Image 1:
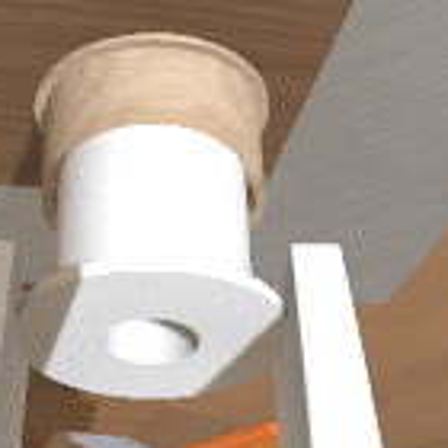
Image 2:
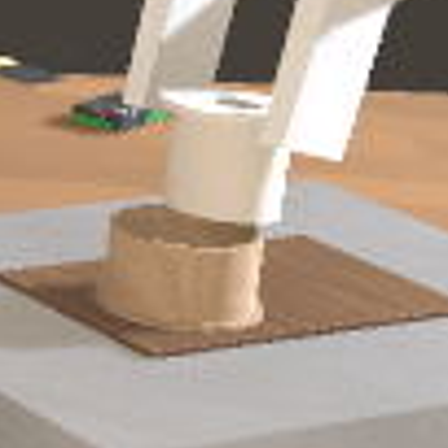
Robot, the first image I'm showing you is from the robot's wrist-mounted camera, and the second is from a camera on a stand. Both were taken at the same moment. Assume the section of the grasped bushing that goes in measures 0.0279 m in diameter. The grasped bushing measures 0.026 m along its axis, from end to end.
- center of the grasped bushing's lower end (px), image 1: (152, 184)
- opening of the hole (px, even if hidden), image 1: (153, 208)
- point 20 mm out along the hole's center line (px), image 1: (154, 321)
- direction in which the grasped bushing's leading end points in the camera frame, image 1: [0.03, -0.85, 0.53]
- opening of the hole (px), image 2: (186, 226)
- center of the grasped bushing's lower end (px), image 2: (219, 209)
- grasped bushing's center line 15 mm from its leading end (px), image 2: (229, 149)
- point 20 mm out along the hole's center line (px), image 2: (195, 147)
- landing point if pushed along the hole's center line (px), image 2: (218, 219)
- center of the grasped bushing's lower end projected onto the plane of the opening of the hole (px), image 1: (151, 168)
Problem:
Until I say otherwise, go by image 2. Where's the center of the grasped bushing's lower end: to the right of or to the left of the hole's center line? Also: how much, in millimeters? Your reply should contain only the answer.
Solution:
7 mm right
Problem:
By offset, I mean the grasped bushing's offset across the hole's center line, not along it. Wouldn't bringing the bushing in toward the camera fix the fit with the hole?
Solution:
Yes
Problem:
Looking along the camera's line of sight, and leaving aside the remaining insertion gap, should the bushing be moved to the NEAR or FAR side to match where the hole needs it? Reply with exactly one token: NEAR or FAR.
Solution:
NEAR
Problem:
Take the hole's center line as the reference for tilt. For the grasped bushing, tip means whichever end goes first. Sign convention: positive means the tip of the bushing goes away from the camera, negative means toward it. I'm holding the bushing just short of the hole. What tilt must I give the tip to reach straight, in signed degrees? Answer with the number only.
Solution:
4
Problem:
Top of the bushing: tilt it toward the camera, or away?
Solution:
Toward
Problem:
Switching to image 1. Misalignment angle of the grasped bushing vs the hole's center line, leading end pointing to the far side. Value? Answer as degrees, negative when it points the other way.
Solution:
5
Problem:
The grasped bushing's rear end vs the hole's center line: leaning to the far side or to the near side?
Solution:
near side
